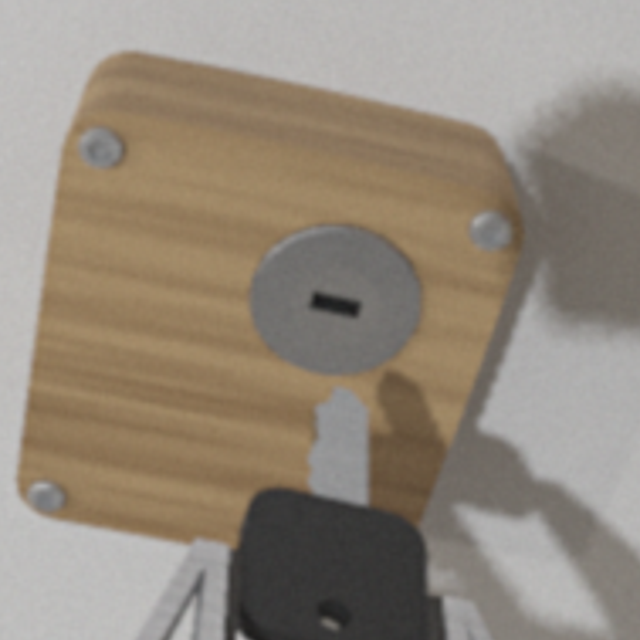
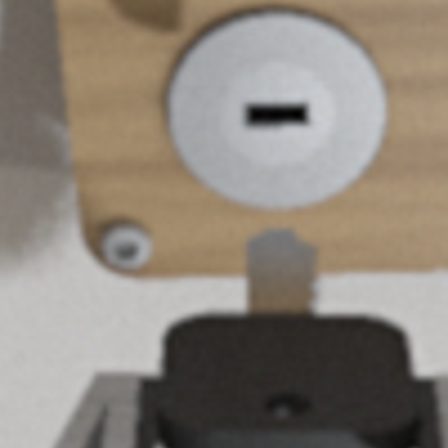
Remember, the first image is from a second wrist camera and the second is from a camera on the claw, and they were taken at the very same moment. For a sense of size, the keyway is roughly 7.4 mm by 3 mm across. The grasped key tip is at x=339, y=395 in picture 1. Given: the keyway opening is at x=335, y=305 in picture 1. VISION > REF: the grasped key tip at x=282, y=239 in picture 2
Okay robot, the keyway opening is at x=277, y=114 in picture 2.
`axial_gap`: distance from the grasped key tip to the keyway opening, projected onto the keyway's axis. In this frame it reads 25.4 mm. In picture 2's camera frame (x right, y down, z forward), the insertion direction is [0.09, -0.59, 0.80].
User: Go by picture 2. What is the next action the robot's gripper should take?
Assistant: Swing the grasped key's tail end 7.3° to the far side, pivoting on its tip. Twist it 2.4° counterclockwise, as seen from its tail end. Move the grasped key 0.13 cm to the near side. Then push it straight in.
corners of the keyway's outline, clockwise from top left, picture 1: x=313, y=290, x=363, y=301, x=357, y=319, x=308, y=308
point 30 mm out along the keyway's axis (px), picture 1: x=338, y=423
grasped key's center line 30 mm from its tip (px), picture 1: x=332, y=568
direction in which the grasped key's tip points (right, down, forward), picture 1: [0.12, -0.76, 0.64]
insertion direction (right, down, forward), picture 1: [0.10, -0.67, 0.73]
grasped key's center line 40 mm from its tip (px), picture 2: x=288, y=435
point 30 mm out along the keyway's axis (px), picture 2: x=281, y=252
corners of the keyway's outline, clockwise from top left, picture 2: x=243, y=103, x=309, y=101, x=310, y=125, x=245, y=127
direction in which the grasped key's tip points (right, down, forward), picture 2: [0.10, -0.48, 0.87]
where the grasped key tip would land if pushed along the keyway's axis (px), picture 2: x=278, y=124
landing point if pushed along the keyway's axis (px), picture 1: x=337, y=297
